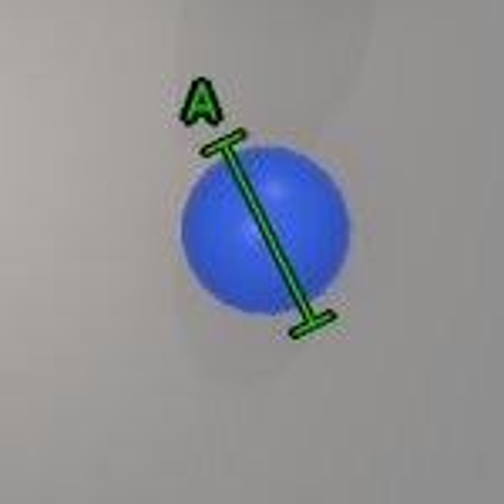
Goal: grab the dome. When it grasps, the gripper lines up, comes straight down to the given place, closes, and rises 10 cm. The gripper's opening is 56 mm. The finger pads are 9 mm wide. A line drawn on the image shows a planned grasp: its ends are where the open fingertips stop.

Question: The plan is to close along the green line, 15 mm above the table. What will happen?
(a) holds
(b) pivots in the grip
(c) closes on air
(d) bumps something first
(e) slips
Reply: e
